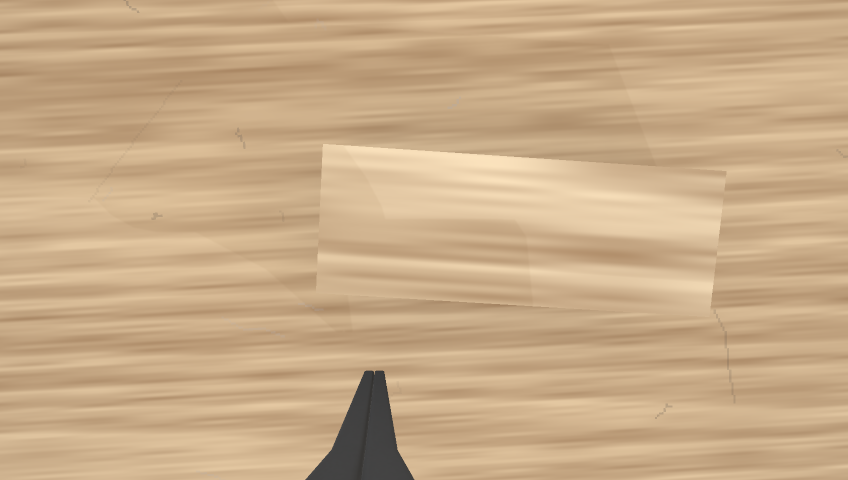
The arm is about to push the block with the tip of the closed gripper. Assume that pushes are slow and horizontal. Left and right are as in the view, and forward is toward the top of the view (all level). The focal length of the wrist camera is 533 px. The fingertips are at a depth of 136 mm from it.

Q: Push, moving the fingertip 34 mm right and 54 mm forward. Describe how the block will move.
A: It slides, and turns clockwise by about 30° (seen from above).

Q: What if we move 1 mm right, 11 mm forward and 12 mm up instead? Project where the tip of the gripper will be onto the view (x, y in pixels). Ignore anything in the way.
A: (377, 370)

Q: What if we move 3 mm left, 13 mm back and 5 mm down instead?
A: (365, 434)

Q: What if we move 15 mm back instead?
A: (375, 450)
